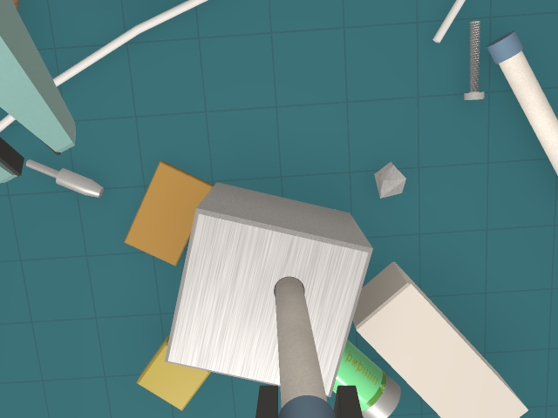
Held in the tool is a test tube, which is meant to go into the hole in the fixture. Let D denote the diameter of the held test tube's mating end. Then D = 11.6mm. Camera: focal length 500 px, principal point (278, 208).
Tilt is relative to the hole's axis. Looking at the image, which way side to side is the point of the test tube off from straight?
Left
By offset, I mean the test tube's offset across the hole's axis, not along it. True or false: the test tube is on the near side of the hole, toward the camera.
True
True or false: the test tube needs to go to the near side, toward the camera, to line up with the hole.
False
